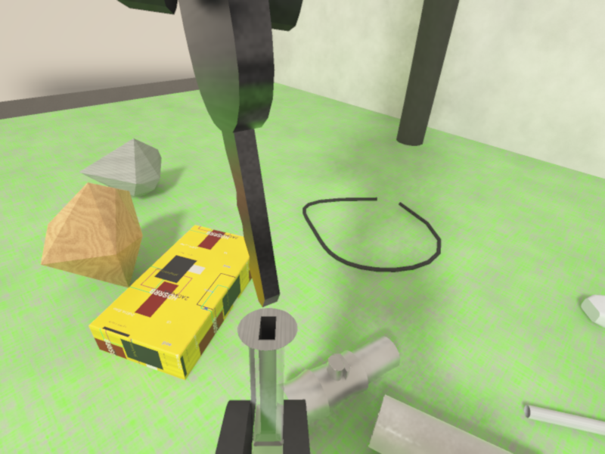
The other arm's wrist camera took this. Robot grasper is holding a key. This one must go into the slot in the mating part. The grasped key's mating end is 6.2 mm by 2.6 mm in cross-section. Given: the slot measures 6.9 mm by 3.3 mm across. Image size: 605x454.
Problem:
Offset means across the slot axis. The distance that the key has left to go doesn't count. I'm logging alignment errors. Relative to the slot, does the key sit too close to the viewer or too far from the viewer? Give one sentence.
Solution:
It sits too close to the viewer.

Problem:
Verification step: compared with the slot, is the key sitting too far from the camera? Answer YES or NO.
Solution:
NO

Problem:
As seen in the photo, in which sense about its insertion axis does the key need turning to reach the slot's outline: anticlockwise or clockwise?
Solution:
clockwise

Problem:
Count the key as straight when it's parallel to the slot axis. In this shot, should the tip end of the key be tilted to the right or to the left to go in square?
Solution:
It should be tilted to the left.

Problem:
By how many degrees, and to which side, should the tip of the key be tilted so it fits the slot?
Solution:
8° to the left
